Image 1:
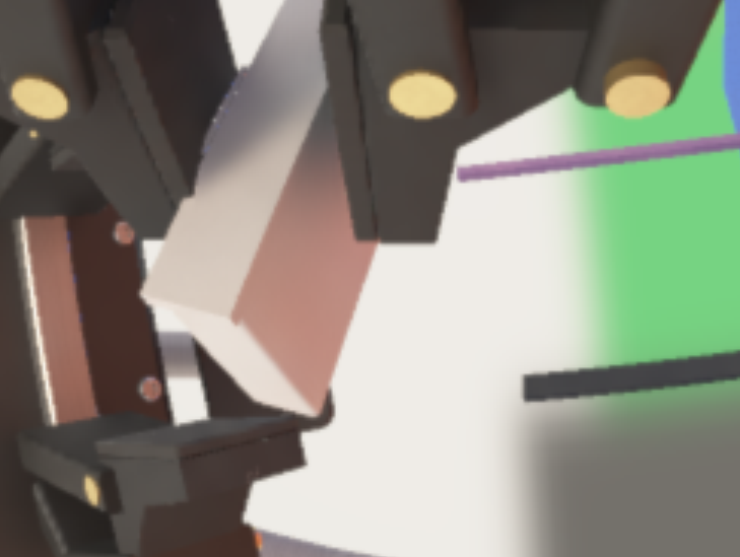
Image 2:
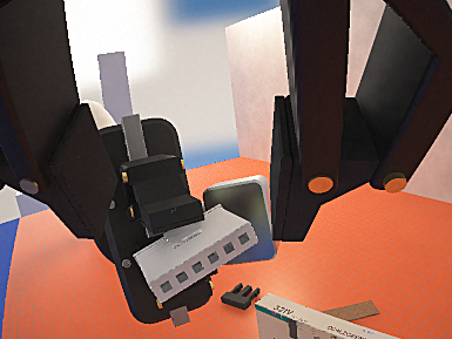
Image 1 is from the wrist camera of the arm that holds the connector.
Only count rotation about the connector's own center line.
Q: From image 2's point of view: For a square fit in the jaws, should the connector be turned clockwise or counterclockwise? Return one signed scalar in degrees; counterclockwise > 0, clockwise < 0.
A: -15
